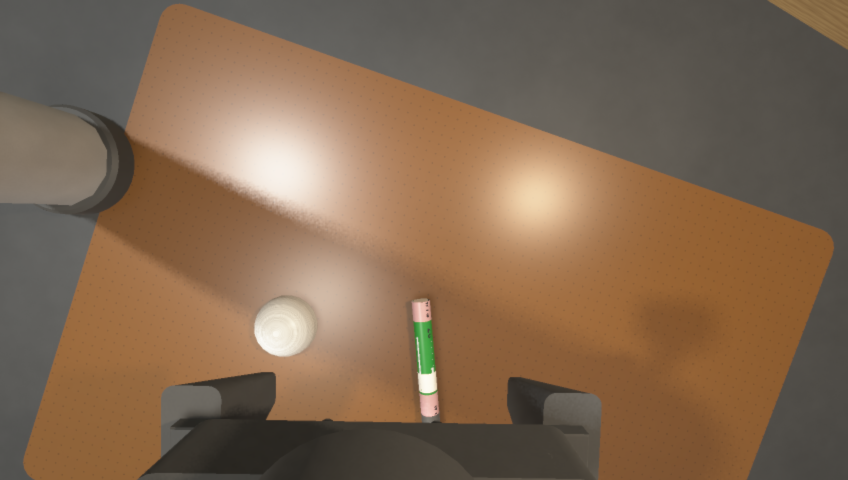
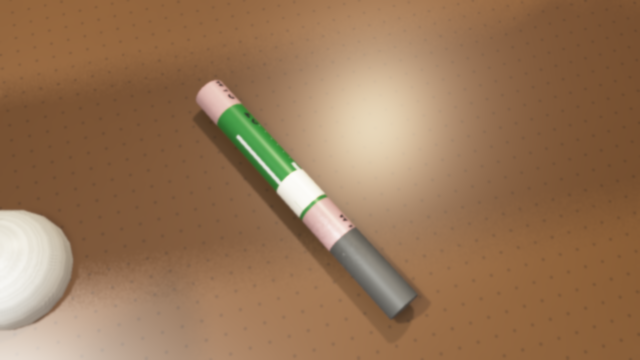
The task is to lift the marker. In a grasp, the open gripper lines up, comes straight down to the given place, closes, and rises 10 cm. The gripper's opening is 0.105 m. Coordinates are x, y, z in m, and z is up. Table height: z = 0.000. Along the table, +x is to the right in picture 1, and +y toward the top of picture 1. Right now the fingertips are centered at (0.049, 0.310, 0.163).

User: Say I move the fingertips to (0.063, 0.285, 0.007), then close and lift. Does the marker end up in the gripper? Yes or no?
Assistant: Yes

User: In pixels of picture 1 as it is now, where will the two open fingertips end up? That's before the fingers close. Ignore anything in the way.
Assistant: (360, 336) and (479, 339)

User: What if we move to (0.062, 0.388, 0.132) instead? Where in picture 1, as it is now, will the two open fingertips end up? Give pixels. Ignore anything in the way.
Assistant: (319, 215) and (517, 221)

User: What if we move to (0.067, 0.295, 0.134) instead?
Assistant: (330, 391) and (525, 395)

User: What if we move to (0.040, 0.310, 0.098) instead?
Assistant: (301, 341) and (467, 345)
